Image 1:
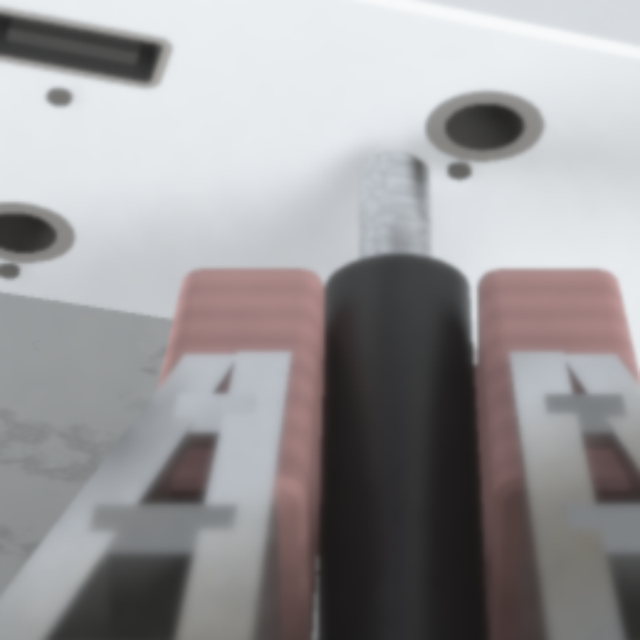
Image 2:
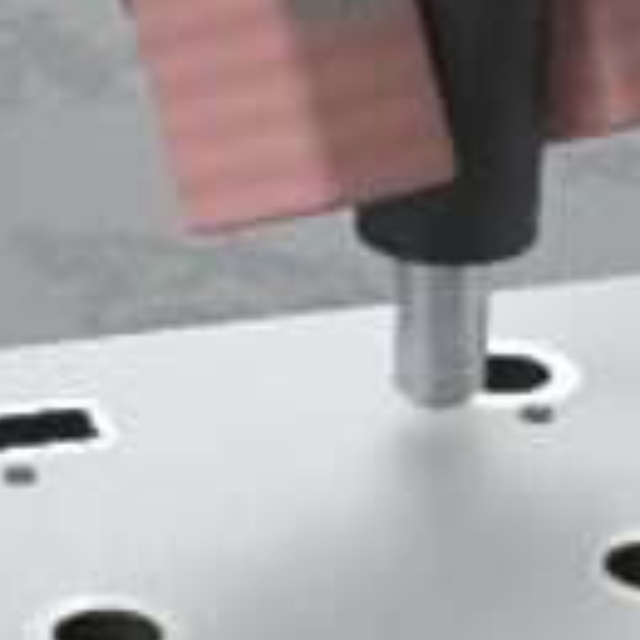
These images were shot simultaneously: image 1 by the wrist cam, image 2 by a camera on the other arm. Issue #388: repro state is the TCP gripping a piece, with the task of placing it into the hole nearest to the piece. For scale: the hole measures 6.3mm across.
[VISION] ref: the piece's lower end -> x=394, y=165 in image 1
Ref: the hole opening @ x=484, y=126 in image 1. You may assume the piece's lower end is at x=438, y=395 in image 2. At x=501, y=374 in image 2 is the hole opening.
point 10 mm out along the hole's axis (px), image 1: x=490, y=239
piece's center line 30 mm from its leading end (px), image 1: x=401, y=558
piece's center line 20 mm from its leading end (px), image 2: x=452, y=89
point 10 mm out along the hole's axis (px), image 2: x=506, y=226
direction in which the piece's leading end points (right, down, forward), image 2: [0.04, 0.92, 0.40]
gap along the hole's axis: 2 mm
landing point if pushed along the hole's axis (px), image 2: x=437, y=419
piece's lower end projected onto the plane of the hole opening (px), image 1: x=394, y=148
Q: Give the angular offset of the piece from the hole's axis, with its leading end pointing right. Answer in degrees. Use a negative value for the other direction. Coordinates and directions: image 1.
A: -1
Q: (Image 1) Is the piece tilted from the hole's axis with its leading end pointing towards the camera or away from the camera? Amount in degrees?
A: towards, 1°
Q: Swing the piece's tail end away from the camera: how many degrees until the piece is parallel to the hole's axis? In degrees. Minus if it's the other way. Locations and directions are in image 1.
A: -1
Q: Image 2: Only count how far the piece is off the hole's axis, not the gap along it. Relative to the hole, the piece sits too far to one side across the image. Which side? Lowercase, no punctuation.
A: left
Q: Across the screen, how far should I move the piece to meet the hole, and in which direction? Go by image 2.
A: 4 mm to the right
